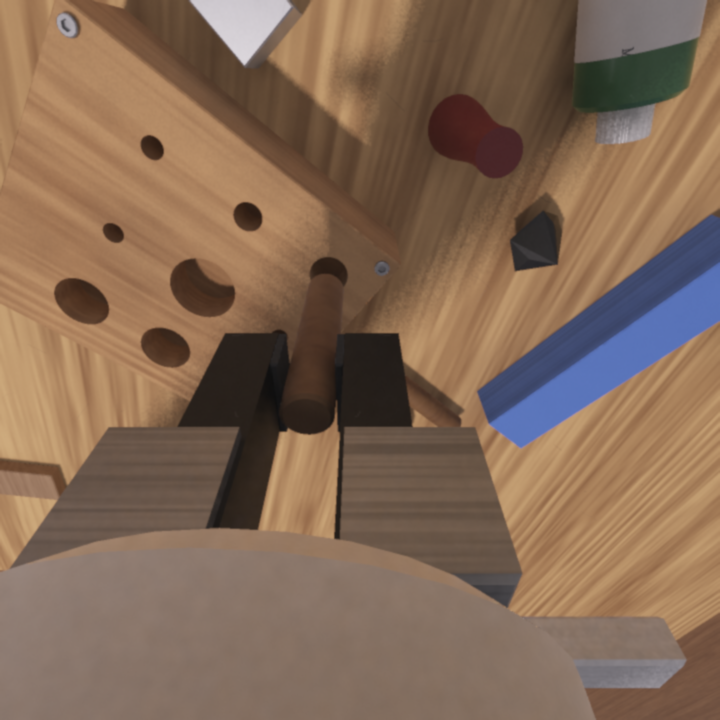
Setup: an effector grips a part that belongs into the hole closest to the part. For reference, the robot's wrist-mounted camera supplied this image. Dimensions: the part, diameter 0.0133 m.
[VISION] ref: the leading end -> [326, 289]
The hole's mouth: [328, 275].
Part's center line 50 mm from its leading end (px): [314, 367]
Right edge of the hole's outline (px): [347, 278]
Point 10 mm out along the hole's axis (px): [327, 286]
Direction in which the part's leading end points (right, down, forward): [0.00, -0.58, 0.82]
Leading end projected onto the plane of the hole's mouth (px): [328, 273]
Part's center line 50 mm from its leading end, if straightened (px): [313, 367]
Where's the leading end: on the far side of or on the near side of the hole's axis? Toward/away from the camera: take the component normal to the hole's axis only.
Near side
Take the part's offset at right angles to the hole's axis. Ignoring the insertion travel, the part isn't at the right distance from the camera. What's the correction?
Move it farther from the camera.
